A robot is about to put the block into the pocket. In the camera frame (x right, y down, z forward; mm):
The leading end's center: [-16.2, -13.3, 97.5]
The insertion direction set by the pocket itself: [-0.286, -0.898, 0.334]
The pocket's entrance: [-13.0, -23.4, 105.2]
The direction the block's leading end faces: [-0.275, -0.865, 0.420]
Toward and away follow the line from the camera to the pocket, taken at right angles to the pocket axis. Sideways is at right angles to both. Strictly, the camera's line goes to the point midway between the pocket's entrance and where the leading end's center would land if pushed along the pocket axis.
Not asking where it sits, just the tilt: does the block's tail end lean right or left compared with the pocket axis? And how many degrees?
0°
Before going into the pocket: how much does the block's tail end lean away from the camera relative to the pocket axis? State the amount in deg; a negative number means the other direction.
-5
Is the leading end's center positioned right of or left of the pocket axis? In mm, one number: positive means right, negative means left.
-6.5
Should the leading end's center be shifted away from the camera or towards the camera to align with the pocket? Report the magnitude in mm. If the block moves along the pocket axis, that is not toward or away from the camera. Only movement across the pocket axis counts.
away, 3.7 mm
